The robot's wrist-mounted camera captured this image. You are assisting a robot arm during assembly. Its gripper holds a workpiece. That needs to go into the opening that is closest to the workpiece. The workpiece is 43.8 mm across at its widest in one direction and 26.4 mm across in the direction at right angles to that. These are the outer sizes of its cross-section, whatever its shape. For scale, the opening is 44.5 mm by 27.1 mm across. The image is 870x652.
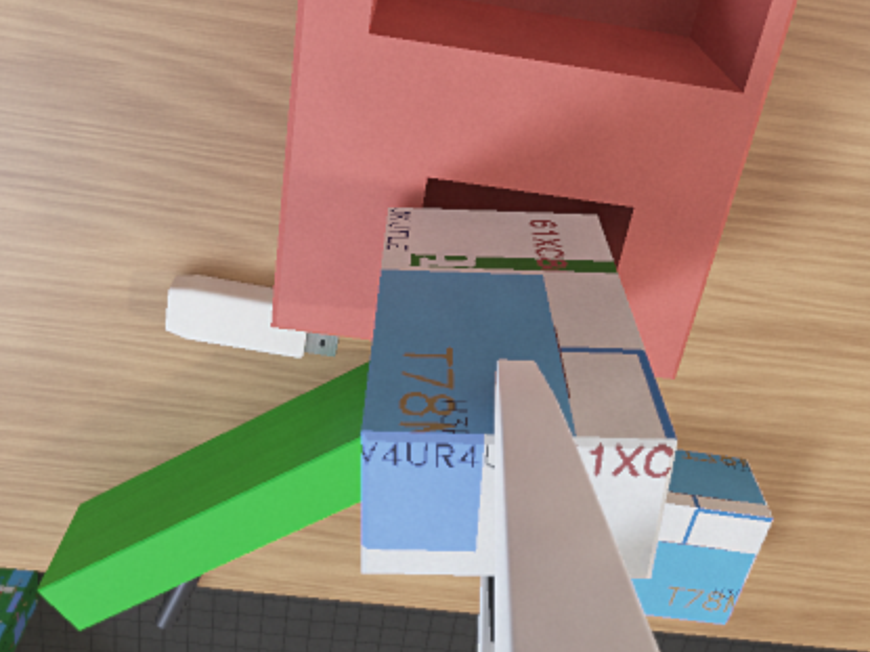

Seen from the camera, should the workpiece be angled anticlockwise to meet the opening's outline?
No

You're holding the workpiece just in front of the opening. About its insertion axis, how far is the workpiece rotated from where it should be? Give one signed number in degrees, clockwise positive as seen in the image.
-7°

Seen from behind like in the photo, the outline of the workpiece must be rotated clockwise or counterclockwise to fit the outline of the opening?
clockwise

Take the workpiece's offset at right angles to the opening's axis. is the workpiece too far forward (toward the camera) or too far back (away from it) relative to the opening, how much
too far back, 2 mm

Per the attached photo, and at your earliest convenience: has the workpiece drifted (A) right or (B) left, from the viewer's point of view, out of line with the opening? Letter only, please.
B

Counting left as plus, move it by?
-7 mm

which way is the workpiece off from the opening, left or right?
left
